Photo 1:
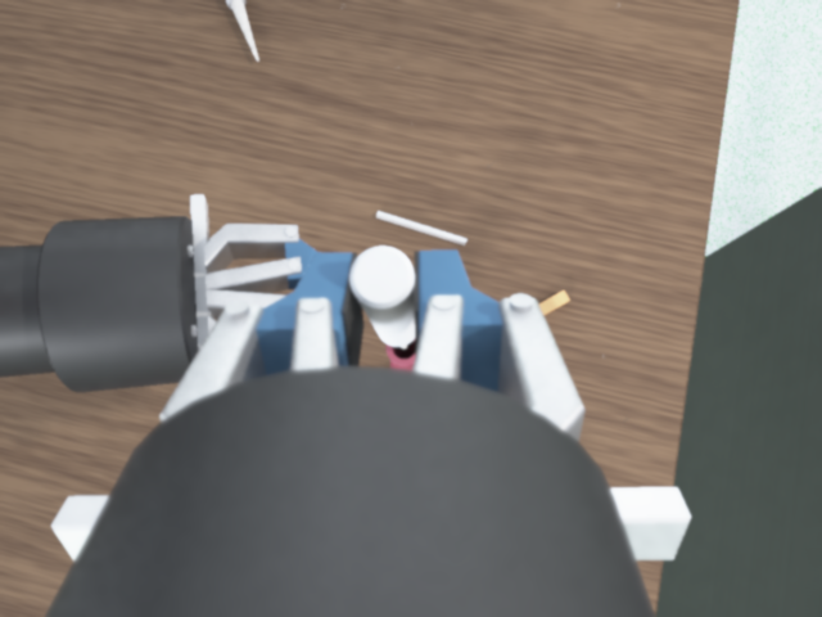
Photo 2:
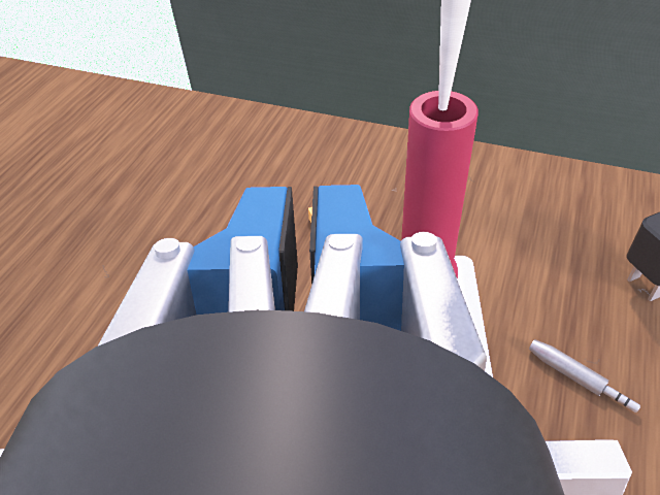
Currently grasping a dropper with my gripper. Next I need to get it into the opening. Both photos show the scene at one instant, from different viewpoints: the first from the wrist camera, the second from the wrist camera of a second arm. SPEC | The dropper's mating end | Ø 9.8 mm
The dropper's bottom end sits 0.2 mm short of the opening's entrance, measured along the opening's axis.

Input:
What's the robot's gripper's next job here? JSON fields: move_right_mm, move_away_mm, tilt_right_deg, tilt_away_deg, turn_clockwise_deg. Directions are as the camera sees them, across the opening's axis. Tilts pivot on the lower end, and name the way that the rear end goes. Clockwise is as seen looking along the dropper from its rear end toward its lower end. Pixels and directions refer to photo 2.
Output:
{"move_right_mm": 0.3, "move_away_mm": 0.0, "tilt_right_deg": -1, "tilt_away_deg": 0, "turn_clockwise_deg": 0}
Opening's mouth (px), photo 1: [404, 347]
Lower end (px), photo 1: [404, 346]
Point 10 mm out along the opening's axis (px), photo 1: [403, 343]
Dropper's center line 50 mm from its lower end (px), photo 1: [398, 327]
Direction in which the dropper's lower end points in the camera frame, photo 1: [0.03, 0.19, 0.98]
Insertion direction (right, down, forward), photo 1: [0.03, 0.20, 0.98]
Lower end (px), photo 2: [442, 108]
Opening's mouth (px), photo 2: [443, 108]
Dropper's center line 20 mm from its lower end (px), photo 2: [452, 26]
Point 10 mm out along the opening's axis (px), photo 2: [448, 70]
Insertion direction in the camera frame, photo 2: [0.04, 0.67, 0.74]
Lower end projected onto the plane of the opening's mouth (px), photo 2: [442, 108]
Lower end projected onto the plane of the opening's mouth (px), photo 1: [404, 346]
